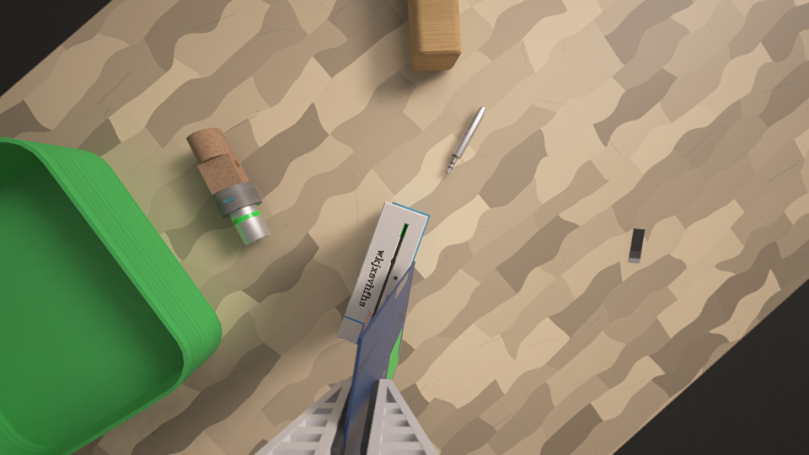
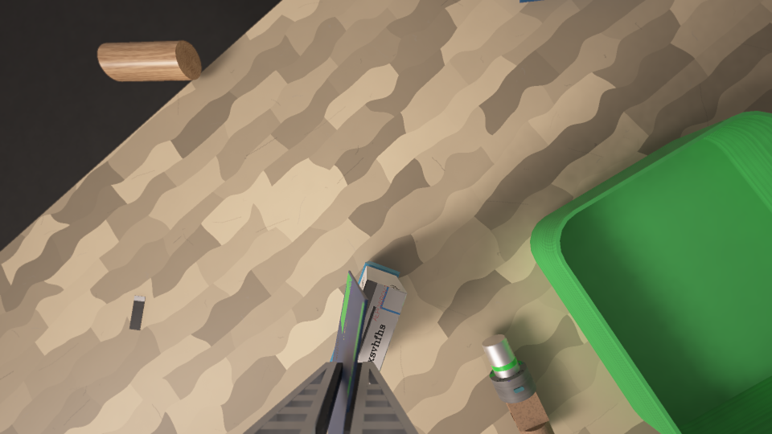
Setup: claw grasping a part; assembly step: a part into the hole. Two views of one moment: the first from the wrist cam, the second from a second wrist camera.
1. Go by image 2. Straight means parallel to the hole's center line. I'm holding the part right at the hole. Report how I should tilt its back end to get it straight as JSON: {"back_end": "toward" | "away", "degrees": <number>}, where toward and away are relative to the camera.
{"back_end": "away", "degrees": 4}
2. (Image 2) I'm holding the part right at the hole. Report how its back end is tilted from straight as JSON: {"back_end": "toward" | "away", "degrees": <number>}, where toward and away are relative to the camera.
{"back_end": "toward", "degrees": 4}
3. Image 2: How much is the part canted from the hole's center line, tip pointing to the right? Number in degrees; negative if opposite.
-5
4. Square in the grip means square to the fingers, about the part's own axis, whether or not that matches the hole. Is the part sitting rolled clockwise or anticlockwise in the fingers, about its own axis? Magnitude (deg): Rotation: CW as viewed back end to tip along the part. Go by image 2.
Clockwise, 10°
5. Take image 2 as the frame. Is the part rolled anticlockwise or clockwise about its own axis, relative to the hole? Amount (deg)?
Anticlockwise, 10°
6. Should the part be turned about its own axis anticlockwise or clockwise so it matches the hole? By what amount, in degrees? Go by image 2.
Clockwise, 10°
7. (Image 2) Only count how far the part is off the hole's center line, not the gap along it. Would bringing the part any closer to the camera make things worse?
Yes
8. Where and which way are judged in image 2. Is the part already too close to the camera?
Yes
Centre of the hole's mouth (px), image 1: [388, 275]
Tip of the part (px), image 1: [405, 313]
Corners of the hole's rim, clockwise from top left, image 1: [404, 225], [407, 226], [372, 324], [369, 323]
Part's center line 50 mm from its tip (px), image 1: [381, 366]
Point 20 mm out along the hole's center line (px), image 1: [382, 283]
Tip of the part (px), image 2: [340, 322]
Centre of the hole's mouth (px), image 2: [357, 356]
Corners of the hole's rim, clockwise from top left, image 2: [373, 307], [375, 308], [341, 405], [338, 404]
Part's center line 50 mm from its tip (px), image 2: [342, 358]
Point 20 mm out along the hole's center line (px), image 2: [356, 374]
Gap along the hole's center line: 3 mm
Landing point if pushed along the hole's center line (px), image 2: [340, 320]
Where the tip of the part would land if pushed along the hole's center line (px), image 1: [405, 312]
